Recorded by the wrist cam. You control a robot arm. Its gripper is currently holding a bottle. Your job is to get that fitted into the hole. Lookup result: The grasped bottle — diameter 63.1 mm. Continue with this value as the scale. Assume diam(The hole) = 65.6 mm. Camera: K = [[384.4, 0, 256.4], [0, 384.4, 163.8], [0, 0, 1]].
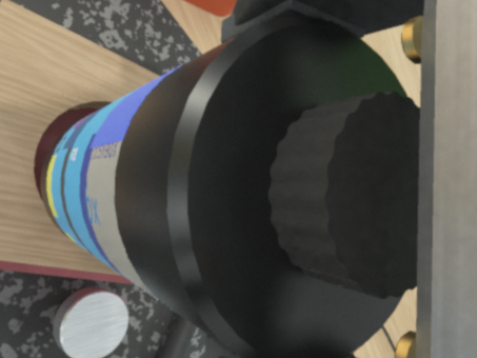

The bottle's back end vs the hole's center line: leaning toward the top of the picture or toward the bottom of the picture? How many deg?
Down, 3°
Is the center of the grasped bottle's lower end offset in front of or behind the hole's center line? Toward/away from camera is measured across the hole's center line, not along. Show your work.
Leading end at x=117, y=181, hole at x=110, y=168
Gap along the axis ≈ 8.9 mm
Pushed straight in, it lands at x=110, y=182
Its miss has a component of 3.3 px toward the viewer
Scale that way ≈ 2.07 px/mm
Offset = 3.3 / 2.07 = 1.6 mm
Answer: In front
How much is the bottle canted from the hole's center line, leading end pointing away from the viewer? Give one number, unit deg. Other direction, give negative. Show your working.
Leading end at x=117, y=181
50 mm back along its center line: x=159, y=183
If it were straight, that would be at x=173, y=173
The difference has a component of 15.2 px toward the viewer
At about 2.49 px/mm, that's 15.2 / 2.49 = 6.1 mm
Its back end leans asin(6.1 / 50) = 7° that way, so its leading end points away from the viewer
Answer: 7
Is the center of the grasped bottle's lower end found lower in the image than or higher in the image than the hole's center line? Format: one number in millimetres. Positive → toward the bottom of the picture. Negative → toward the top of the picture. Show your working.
Leading end at x=117, y=181, hole at x=110, y=168
Gap along the axis ≈ 8.9 mm
Pushed straight in, it lands at x=110, y=182
Its miss has a component of 13.7 px toward the bottom of the picture
Scale that way ≈ 2.09 px/mm
Offset = 13.7 / 2.09 = 6.6 mm
Answer: 6.6
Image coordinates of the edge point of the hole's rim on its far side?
x=170, y=158
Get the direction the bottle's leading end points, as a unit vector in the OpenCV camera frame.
[-0.59, 0.02, 0.81]
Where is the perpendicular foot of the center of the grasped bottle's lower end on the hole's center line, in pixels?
x=118, y=166
